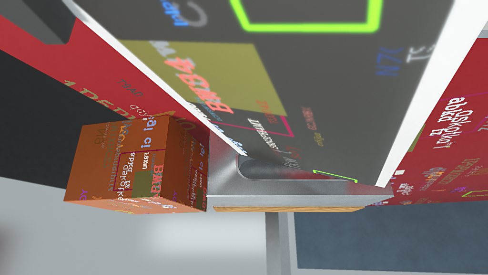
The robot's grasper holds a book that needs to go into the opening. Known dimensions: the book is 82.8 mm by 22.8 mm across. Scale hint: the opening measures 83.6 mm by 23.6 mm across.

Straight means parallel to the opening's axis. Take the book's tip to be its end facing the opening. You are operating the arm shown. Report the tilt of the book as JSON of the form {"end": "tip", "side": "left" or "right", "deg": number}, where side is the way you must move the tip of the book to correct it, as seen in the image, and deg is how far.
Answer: {"end": "tip", "side": "left", "deg": 20}
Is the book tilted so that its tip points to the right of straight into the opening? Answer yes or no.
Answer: yes
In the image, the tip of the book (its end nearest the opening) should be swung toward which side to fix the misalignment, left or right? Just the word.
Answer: left
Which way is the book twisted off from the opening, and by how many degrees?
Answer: Clockwise, 19°
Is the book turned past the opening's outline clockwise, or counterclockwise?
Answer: clockwise
